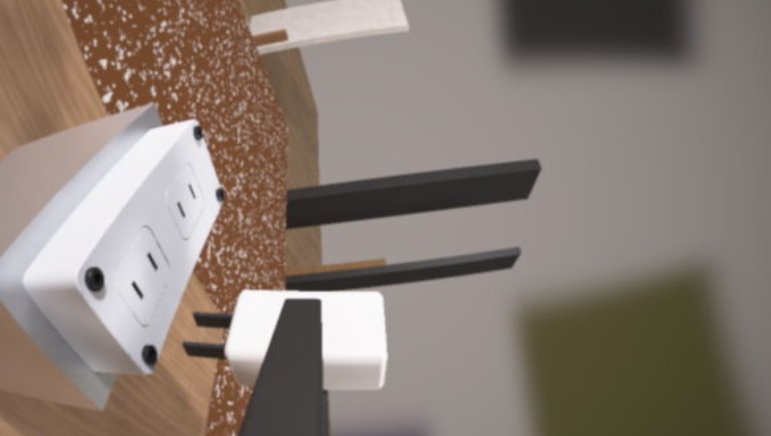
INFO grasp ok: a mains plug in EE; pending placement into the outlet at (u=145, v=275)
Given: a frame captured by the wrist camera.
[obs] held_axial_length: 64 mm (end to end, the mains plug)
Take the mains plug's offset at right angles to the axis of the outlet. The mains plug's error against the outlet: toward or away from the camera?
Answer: Away
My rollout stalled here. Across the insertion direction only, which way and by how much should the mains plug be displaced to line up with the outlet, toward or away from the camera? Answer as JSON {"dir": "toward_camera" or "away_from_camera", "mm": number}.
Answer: {"dir": "toward_camera", "mm": 17.1}
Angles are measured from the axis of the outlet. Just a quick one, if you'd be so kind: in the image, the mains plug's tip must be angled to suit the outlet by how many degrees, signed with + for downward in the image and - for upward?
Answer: +6.0°
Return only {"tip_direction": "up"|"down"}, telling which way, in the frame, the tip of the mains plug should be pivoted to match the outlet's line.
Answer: {"tip_direction": "down"}
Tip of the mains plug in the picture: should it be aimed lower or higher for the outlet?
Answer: lower
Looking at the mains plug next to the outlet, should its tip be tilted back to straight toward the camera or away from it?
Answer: Its tip should be tilted back away from the camera.
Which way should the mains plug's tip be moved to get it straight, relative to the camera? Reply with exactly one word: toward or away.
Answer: away
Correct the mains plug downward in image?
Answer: No
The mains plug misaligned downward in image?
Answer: Yes
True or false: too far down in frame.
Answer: True
